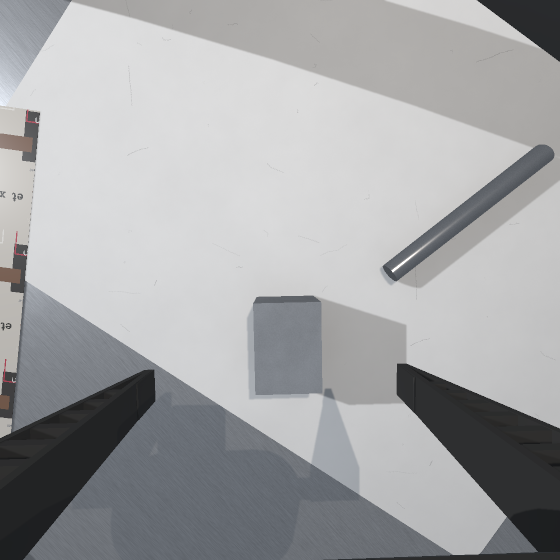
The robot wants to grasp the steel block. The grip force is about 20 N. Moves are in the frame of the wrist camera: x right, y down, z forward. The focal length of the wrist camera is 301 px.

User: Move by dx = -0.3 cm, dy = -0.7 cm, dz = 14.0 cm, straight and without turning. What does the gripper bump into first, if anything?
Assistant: The table

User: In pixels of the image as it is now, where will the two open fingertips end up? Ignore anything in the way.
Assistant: (215, 323) and (334, 321)
